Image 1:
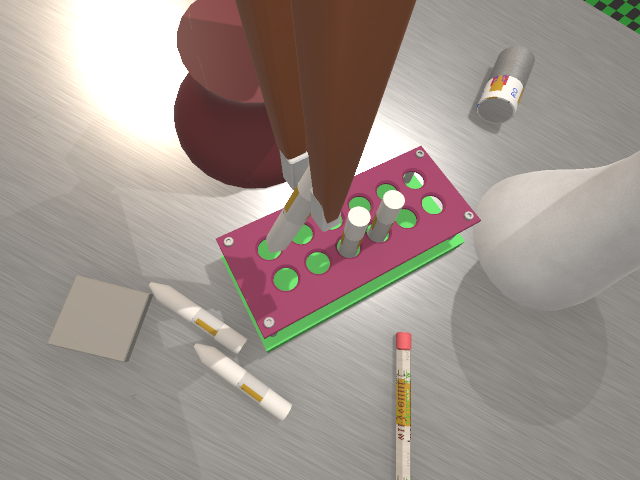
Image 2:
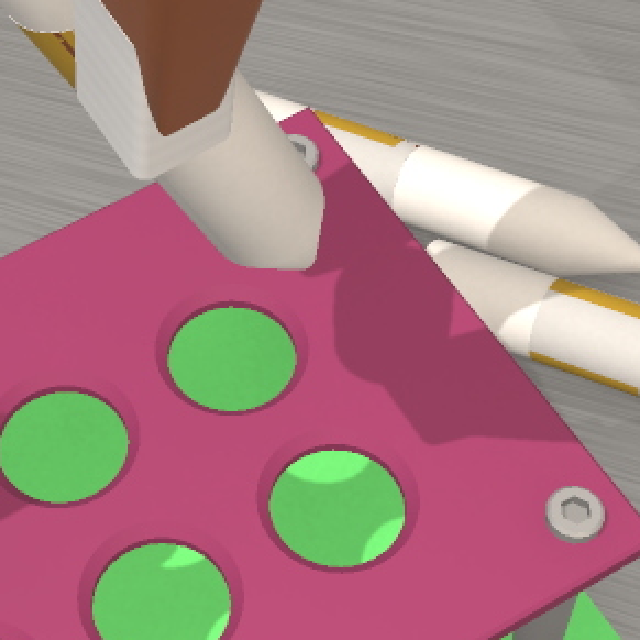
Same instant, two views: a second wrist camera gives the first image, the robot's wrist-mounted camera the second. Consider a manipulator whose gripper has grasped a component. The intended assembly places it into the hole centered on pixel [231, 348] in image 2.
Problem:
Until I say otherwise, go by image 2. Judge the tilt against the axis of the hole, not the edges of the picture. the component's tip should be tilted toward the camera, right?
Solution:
yes
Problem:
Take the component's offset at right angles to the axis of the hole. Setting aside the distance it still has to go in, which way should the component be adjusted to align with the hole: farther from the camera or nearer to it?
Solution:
Farther
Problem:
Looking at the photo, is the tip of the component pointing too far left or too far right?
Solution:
It's pointing too far right.
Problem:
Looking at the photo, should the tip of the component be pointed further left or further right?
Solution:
It should be pointed further left.
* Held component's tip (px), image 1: (271, 250)
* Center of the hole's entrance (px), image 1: (285, 278)
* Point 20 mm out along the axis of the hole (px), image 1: (284, 264)
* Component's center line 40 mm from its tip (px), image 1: (303, 201)
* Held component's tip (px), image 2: (302, 256)
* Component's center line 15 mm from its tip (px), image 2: (240, 179)
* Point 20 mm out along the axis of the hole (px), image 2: (228, 232)
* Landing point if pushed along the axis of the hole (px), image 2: (297, 395)
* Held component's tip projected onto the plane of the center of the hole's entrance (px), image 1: (274, 267)
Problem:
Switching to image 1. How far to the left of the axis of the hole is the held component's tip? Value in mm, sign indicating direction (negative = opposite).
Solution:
5.1
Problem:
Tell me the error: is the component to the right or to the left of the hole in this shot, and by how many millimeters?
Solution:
To the left, 5.1 millimeters
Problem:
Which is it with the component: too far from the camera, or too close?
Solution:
Too far from the camera, 6.5 mm.
